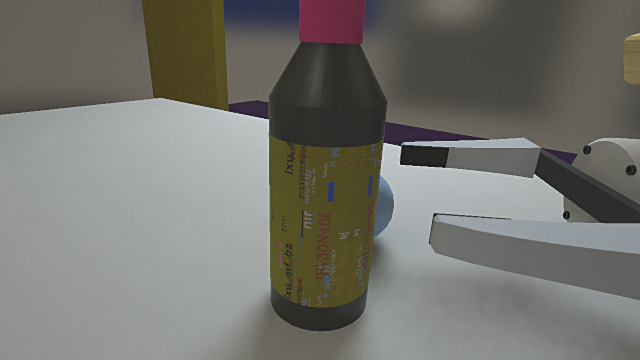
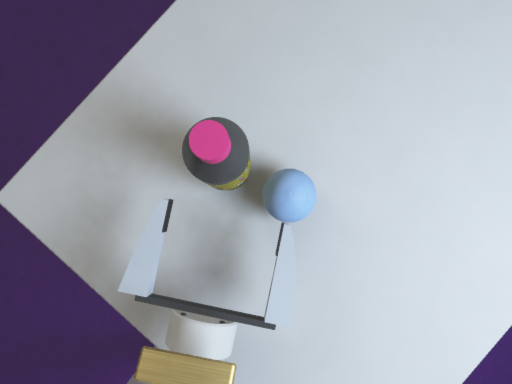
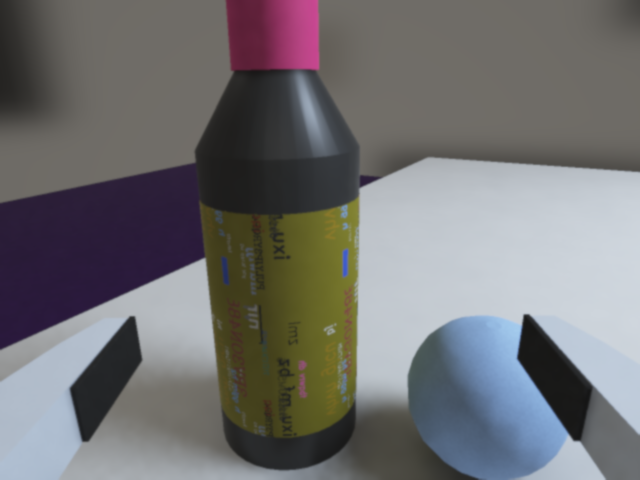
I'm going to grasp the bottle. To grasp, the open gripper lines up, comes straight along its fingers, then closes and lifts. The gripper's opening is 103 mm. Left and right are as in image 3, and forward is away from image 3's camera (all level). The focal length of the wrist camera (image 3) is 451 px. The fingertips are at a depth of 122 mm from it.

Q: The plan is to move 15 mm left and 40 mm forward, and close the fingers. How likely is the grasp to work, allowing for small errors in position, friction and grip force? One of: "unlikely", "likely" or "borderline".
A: likely

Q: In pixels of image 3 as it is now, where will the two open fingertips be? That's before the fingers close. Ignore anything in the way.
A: [138, 278] and [429, 276]

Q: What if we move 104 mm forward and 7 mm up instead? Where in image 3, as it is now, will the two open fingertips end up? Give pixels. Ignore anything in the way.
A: [218, 210] and [431, 208]

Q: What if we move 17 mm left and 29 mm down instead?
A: [95, 424] and [446, 423]
